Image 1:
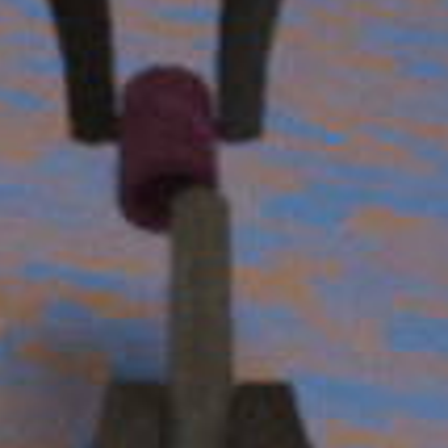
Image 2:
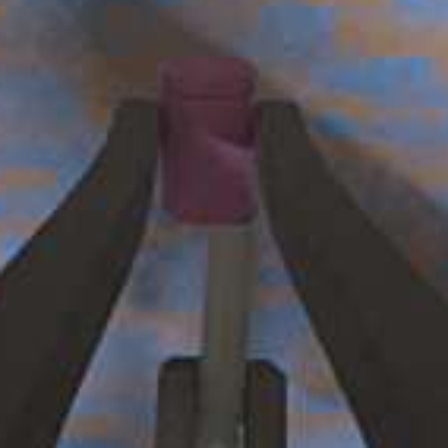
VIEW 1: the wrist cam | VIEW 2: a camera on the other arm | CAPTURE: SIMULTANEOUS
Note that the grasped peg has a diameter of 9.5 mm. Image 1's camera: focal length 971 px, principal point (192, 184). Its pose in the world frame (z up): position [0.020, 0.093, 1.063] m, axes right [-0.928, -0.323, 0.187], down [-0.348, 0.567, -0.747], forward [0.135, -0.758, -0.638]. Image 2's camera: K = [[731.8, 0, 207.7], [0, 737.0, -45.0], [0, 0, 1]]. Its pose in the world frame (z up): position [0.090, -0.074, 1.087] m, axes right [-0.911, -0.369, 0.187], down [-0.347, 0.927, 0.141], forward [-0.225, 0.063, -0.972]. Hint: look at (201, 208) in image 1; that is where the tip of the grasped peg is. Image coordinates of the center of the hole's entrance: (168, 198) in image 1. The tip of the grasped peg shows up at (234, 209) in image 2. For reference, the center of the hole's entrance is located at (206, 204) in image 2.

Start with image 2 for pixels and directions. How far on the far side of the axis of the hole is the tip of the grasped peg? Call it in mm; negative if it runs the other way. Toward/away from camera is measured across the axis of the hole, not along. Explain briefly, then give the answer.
Image 2: tip at (234, 209), hole at (206, 204)
Image 1: tip at (201, 208), hole at (168, 198)
Let g be the gap along the axis, d the offset away from image 2's camera, and s the offset to the right in image 2
s ≈ 5.2 mm
In image 2 it looks 0.8 mm out along the axis: 0.9 g - 0.44 d + 0.01 s = 0.8
In image 1 it looks 1.7 mm out along the axis: 0.65 g + 0.76 d - 0.02 s = 1.7
Solving: g = 1.4 mm, d = 1.2 mm
Answer: 1.2
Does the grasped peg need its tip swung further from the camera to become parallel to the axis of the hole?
yes
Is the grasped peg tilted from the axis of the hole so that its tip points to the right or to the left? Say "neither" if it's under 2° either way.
right
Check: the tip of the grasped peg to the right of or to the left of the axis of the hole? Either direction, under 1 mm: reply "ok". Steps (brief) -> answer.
Tip at (234, 209), hole at (206, 204)
Gap along the axis ≈ 1.4 mm
Pushed straight in, it lands at (234, 202)
Its miss has a component of 27.8 px to the right
Scale that way ≈ 5.38 px/mm
Offset = 27.8 / 5.38 = 5.2 mm
Answer: right
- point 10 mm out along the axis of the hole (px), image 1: (169, 241)
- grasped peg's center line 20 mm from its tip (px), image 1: (200, 309)
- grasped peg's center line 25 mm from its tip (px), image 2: (225, 325)
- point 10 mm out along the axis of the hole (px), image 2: (205, 255)
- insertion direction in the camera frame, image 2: [0.01, -0.99, -0.13]
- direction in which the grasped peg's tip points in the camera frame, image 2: [0.06, -0.97, -0.22]
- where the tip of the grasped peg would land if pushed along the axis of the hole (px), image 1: (200, 202)
